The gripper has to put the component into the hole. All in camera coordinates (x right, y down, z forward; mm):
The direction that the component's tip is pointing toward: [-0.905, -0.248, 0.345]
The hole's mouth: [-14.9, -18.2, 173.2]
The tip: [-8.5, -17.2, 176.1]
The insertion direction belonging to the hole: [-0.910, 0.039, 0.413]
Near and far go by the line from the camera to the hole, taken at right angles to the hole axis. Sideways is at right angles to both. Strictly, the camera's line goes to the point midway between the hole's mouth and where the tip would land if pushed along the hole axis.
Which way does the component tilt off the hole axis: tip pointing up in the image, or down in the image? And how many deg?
Up, 17°
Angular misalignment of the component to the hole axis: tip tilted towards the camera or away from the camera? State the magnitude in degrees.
Towards, 1°
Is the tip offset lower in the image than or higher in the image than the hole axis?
Lower
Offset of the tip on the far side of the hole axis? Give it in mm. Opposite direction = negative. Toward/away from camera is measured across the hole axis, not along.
5.0
